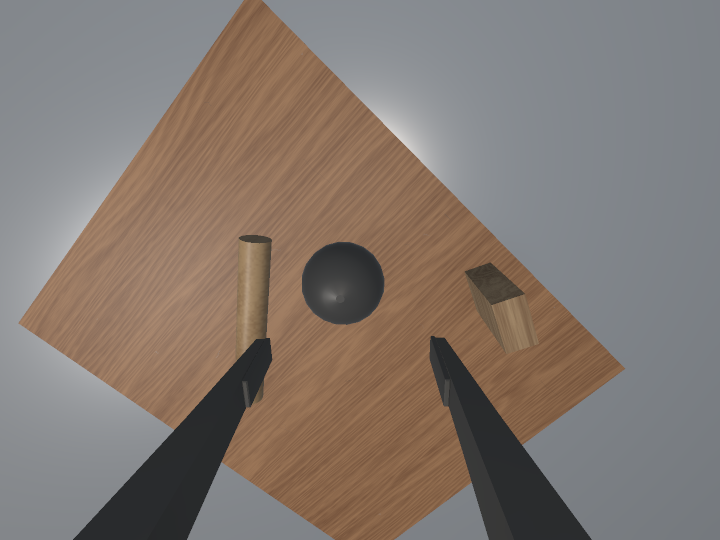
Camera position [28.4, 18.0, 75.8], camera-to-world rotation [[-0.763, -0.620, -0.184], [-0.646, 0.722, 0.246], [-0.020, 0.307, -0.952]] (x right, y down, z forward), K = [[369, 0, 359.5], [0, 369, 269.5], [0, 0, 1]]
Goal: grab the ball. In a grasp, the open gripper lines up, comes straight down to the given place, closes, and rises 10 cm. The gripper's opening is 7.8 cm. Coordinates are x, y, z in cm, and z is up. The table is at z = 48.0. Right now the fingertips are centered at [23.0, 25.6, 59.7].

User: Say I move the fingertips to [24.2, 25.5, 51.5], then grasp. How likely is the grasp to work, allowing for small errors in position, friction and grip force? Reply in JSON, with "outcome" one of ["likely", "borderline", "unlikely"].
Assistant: {"outcome": "likely"}
